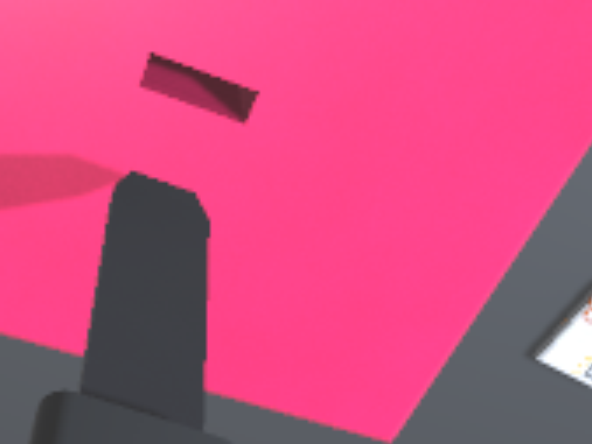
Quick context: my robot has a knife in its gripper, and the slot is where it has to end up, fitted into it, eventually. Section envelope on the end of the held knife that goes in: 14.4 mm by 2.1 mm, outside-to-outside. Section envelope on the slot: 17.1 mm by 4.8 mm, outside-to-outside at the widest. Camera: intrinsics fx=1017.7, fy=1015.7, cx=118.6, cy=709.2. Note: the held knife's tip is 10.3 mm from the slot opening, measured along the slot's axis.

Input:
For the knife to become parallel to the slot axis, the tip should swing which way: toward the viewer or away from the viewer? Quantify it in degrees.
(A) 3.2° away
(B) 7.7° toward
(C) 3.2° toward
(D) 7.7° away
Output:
C
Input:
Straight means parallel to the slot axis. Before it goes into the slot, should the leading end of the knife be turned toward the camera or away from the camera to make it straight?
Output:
toward
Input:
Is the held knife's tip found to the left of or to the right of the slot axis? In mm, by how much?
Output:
7 mm left
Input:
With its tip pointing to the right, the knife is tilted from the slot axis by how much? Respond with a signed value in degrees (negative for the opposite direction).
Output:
4.3
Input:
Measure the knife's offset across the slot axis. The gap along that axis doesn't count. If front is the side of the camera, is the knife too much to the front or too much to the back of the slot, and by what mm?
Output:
Too much to the back, 8 mm.
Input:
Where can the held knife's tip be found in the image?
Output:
(162, 184)
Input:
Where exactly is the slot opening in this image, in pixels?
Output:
(199, 89)
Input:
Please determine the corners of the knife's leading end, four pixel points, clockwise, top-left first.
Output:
(131, 169), (195, 192), (192, 199), (129, 176)
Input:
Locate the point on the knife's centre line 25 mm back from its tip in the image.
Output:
(154, 268)
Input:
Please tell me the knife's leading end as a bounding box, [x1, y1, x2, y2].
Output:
[129, 169, 195, 199]
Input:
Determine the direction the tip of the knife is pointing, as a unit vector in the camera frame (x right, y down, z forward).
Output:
[0.07, -0.77, 0.63]
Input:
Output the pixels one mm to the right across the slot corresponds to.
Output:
6.9
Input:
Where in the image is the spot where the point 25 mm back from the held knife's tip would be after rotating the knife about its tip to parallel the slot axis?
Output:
(169, 276)
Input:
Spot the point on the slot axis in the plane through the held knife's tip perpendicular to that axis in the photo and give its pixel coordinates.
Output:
(203, 120)
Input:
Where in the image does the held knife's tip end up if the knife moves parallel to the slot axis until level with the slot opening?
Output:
(159, 152)
